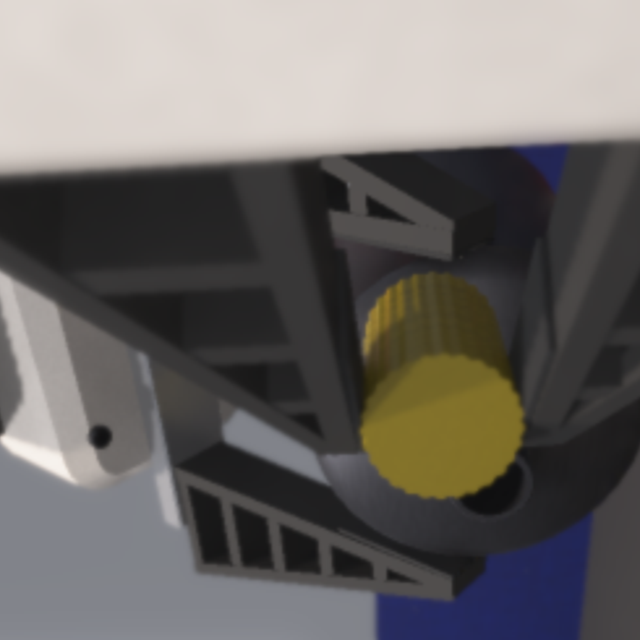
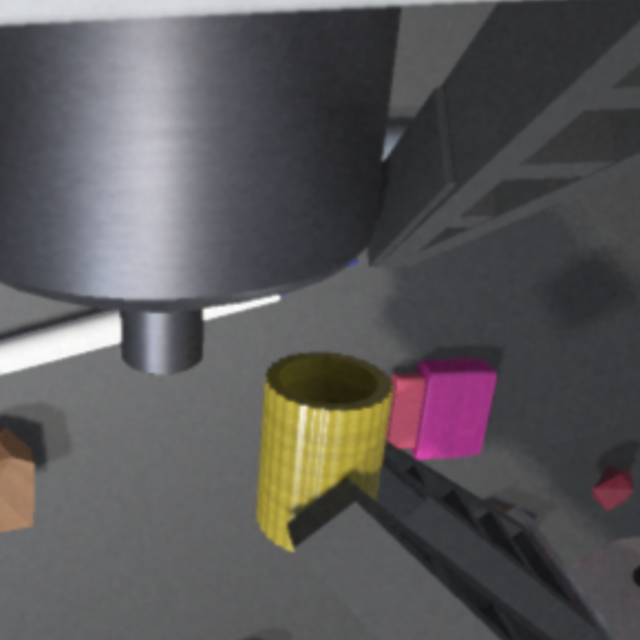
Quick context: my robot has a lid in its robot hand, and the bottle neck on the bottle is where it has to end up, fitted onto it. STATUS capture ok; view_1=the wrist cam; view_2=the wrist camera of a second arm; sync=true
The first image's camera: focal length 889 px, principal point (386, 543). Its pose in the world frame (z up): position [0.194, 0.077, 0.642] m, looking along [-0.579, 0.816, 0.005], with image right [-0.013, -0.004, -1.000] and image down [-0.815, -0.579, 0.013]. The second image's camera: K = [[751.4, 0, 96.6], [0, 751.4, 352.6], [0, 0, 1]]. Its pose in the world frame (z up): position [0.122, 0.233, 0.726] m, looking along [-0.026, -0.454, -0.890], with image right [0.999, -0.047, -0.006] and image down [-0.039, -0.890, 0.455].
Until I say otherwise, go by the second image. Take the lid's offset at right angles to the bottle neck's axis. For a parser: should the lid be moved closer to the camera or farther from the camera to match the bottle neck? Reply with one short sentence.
It should be moved farther from the camera.
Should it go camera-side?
No.
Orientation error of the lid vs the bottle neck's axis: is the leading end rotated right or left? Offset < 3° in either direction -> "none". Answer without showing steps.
none
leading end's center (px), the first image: (432, 338)
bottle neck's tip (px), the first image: (491, 486)
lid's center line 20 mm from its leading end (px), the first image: (440, 411)
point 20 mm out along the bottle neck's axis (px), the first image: (507, 573)
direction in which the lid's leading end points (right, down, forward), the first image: [0.00, -0.58, 0.82]
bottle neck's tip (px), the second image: (162, 355)
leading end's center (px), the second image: (327, 379)
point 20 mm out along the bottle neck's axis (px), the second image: (163, 467)
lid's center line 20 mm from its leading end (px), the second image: (315, 497)
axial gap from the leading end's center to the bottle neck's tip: 0.1 mm
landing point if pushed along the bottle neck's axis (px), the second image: (327, 378)
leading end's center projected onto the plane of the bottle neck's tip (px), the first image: (432, 337)
